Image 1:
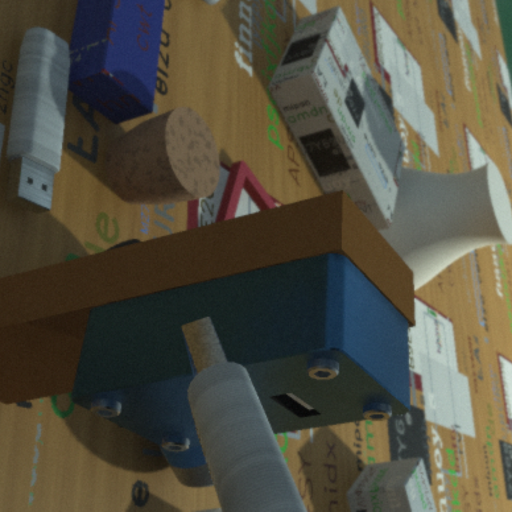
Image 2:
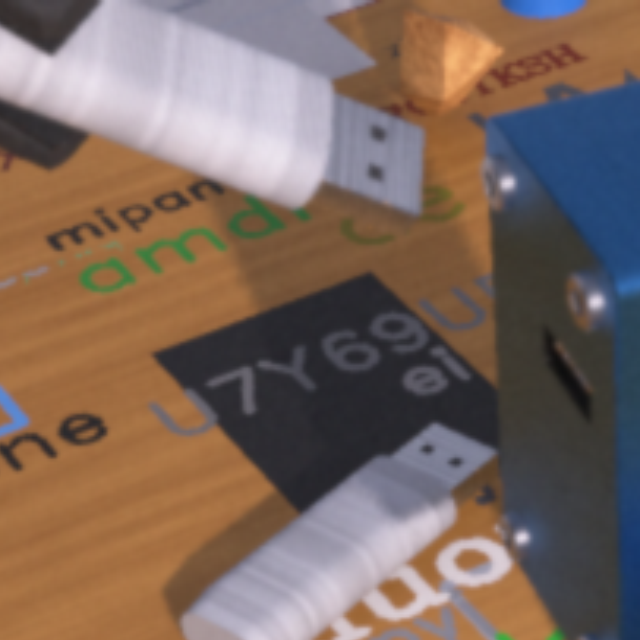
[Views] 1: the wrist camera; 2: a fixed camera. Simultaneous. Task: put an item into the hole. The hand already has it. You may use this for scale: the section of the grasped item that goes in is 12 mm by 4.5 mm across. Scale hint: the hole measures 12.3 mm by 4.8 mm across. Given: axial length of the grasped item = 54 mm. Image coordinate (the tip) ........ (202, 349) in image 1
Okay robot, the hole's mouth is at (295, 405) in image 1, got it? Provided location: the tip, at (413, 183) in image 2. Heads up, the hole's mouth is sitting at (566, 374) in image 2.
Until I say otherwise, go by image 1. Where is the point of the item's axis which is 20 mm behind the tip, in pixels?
(237, 443)
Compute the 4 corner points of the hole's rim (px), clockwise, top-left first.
(268, 396), (291, 392), (321, 414), (299, 417)
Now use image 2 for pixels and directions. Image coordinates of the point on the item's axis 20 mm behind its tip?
(244, 117)
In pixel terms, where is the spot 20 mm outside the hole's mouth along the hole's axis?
(376, 424)
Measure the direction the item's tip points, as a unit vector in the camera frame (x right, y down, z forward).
[0.86, 0.26, 0.44]
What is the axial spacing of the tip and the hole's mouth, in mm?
3
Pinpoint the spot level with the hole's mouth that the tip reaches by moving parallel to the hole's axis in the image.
(441, 177)
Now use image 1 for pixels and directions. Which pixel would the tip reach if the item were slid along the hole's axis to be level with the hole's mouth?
(204, 330)
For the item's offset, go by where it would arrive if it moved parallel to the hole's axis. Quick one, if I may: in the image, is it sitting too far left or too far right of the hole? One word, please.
left
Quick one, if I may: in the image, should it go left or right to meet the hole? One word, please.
right
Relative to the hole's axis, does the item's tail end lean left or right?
Right
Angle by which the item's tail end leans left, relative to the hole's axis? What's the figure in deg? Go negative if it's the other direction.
-20
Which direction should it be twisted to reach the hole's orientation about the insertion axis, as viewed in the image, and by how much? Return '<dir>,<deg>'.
counterclockwise,25
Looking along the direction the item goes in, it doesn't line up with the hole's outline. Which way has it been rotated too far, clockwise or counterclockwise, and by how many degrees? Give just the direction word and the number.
clockwise 25
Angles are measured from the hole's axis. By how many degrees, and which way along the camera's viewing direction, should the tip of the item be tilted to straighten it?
27° toward the camera
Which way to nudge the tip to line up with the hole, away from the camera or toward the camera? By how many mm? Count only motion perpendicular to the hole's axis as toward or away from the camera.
31 mm away
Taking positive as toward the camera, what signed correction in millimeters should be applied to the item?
-31 mm
